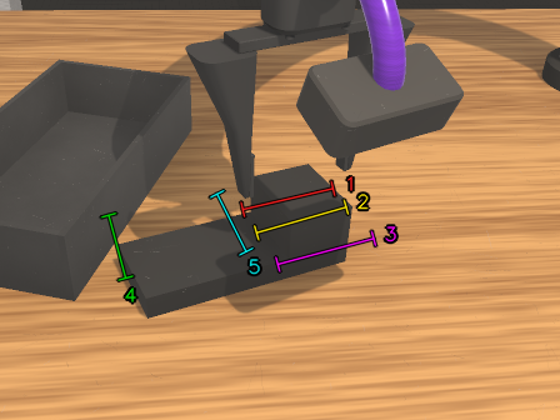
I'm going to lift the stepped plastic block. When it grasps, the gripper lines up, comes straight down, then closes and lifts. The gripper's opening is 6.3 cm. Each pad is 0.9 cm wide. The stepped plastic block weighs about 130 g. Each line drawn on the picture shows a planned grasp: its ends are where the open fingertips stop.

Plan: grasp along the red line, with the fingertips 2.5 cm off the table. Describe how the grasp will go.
It's held firmly, and lifts cleanly.
